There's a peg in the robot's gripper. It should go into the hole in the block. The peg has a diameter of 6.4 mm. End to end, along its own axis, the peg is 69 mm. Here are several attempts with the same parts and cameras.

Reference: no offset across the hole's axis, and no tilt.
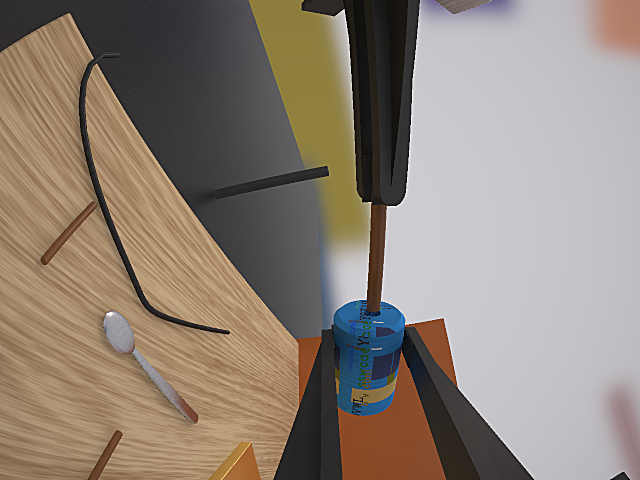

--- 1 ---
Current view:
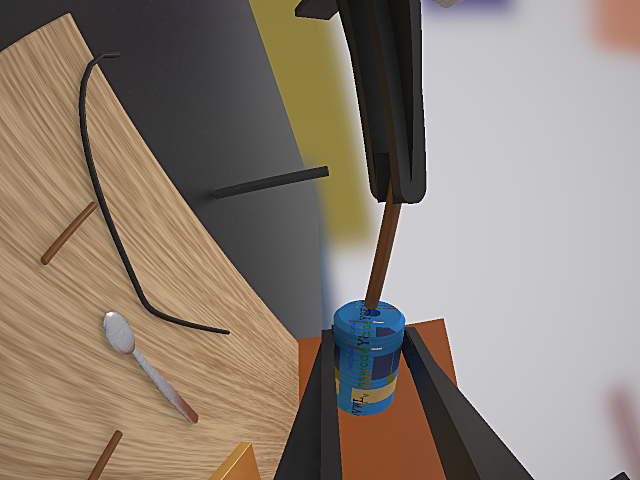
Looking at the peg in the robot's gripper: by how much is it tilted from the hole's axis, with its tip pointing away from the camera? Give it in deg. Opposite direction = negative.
2
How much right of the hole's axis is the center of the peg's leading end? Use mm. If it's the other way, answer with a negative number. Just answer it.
-1.3
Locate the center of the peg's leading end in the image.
(370, 307)
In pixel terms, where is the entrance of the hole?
(372, 312)
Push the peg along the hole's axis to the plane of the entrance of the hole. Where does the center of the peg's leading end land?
(369, 313)

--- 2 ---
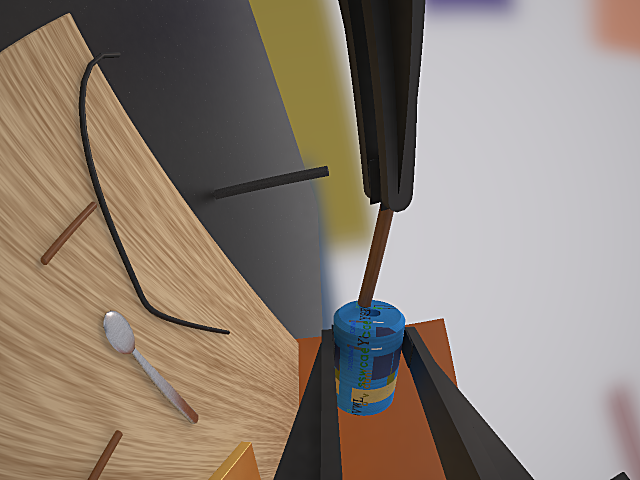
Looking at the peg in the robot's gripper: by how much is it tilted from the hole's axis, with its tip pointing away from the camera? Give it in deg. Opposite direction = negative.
0
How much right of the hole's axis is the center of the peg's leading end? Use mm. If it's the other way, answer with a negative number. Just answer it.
-4.4
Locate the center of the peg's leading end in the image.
(363, 305)
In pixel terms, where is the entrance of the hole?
(372, 312)
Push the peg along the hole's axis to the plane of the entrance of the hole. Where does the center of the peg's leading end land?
(363, 306)

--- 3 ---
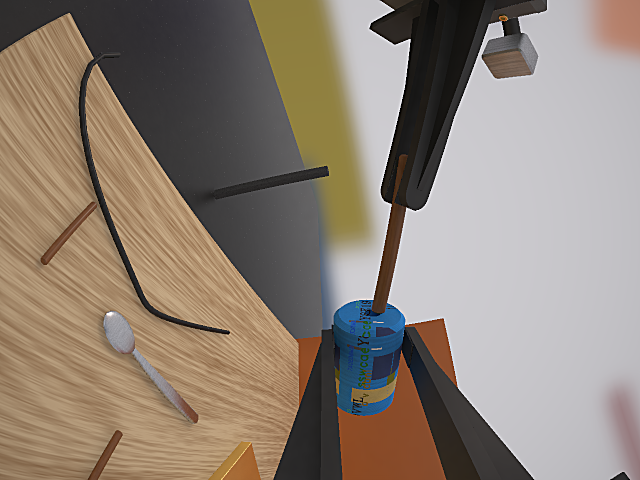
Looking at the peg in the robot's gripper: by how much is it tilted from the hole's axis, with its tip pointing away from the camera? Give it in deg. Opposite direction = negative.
-6
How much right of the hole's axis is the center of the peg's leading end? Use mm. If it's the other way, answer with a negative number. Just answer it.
2.2
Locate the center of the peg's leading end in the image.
(377, 311)
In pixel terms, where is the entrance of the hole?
(372, 312)
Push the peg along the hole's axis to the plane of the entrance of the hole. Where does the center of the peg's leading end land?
(377, 312)

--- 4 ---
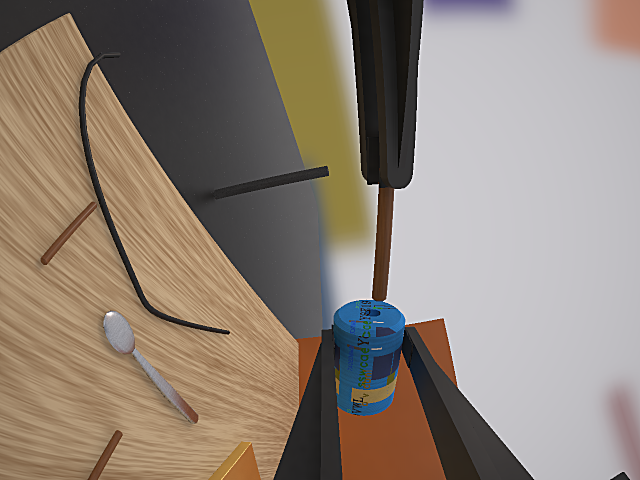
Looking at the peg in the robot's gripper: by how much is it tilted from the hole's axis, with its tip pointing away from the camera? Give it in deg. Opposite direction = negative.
-5
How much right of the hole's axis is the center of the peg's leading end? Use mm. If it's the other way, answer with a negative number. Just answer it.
2.2
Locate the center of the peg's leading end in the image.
(378, 299)
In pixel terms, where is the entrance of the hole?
(372, 312)
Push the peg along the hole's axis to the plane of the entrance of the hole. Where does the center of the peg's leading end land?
(377, 317)

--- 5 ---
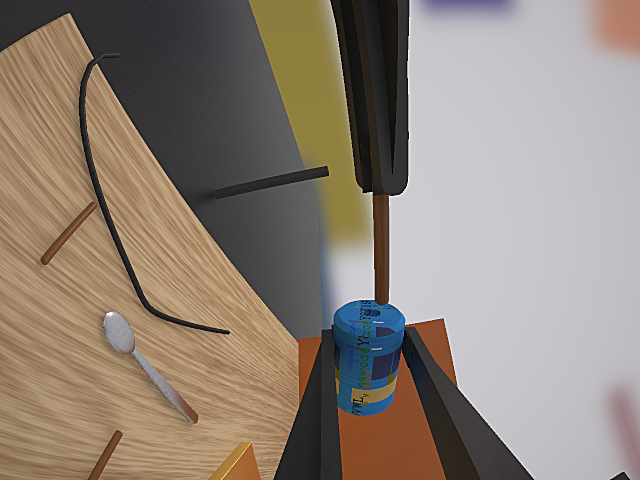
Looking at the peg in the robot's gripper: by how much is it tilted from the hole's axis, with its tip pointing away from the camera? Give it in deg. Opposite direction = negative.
5
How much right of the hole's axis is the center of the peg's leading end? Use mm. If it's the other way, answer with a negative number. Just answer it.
3.6
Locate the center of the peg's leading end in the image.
(381, 302)
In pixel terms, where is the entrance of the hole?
(372, 312)
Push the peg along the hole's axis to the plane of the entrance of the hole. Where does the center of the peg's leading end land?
(380, 315)

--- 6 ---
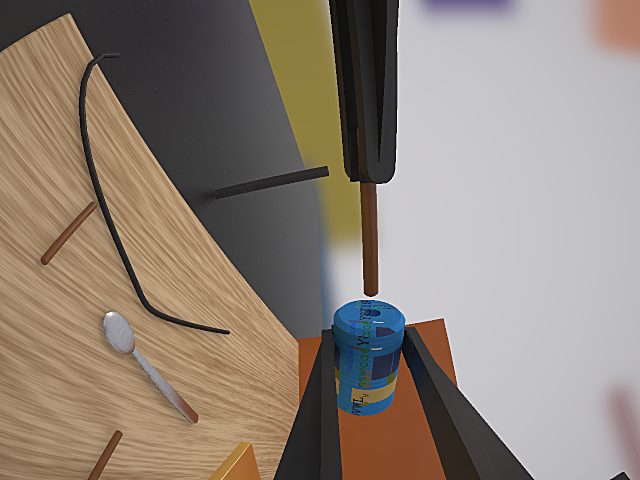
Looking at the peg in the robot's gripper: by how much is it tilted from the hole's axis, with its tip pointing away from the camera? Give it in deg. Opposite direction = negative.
3
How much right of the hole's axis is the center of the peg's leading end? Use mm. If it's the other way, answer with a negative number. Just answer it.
-1.4
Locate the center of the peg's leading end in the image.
(370, 294)
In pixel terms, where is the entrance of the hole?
(372, 312)
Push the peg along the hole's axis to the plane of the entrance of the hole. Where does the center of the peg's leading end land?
(369, 314)
